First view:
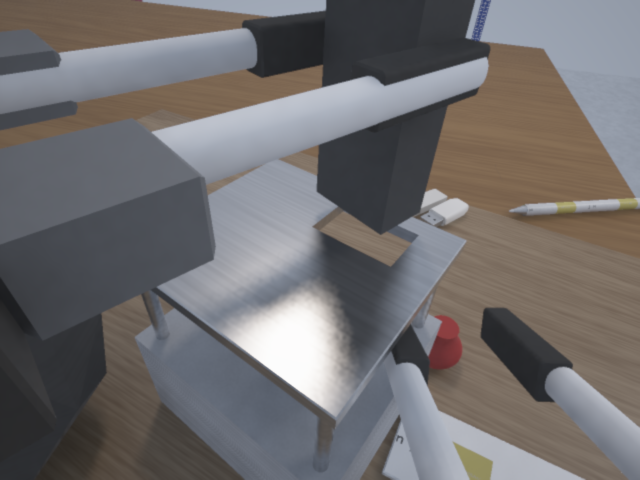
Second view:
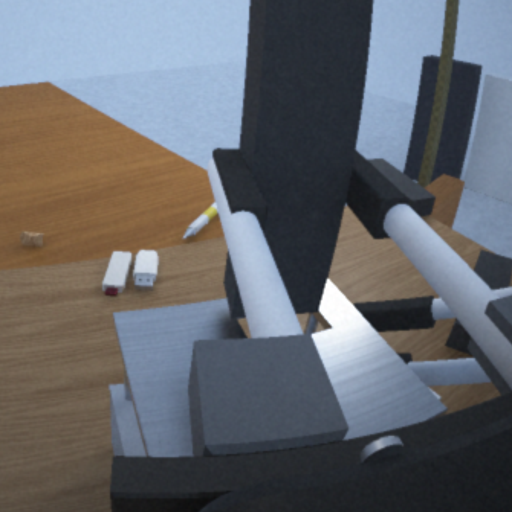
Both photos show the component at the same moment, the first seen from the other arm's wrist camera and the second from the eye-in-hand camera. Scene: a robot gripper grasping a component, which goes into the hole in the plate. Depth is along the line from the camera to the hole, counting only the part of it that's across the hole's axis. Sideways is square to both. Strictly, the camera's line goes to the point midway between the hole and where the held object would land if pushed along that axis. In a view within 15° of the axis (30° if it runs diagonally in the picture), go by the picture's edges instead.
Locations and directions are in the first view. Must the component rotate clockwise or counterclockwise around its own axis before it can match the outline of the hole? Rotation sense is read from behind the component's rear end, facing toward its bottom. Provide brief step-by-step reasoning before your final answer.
Across its bottom, its midline runs from (336, 182) to (401, 223)
Matched to the hole, that would run from (330, 186) to (406, 219)
So it's rolled about 12° clockwise
=> counterclockwise
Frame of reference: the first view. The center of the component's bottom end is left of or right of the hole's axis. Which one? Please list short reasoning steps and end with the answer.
Bottom at (366, 201), hole at (365, 231)
Gap along the axis ≈ 7.3 mm
Pushed straight in, it lands at (364, 218)
Its miss has a component of 2.8 px left
Scale that way ≈ 2.9 px/mm
Offset = 2.8 / 2.9 = 1.0 mm
=> left
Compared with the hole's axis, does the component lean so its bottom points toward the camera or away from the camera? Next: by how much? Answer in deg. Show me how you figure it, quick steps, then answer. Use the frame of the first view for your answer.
Bottom at (366, 201)
50 mm back along its center line: (391, 43)
If it were straight, that would be at (391, 43)
The difference has a component of 0.0 px away from the camera
At about 0.97 px/mm, that's 0.0 / 0.97 = 0.0 mm
Its rear end leans asin(0.0 / 50) = 0° that way
=> 0 degrees
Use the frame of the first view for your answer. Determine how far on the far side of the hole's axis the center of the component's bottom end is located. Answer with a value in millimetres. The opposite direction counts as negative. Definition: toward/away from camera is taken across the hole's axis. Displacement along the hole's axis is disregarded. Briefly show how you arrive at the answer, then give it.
The first view: bottom at (366, 201), hole at (365, 231)
The second view: bottom at (269, 297), hole at (283, 320)
Let g be the gap along the axis, d the offset away from the first view's camera, and s the offset to the right in the first view
s ≈ -1.0 mm
In the first view it looks 9.9 mm out along the axis: 0.79 g + 0.62 d = 9.9
In the second view it looks -6.5 mm across the axis (right is positive): -0.87 d + 0.49 s = -6.5
Solving: g = 7.1 mm, d = 6.9 mm
=> 6.9
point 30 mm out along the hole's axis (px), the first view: (377, 150)
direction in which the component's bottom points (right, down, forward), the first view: [-0.05, 0.76, 0.64]
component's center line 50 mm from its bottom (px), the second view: (292, 168)
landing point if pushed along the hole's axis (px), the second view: (266, 313)
